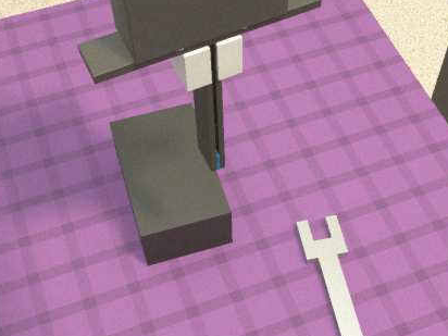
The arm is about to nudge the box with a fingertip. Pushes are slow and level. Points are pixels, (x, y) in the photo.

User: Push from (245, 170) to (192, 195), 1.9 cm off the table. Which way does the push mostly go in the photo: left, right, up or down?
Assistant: left

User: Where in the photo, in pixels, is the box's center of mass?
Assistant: (170, 181)

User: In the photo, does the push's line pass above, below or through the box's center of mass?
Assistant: Below it

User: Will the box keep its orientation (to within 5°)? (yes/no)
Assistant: no
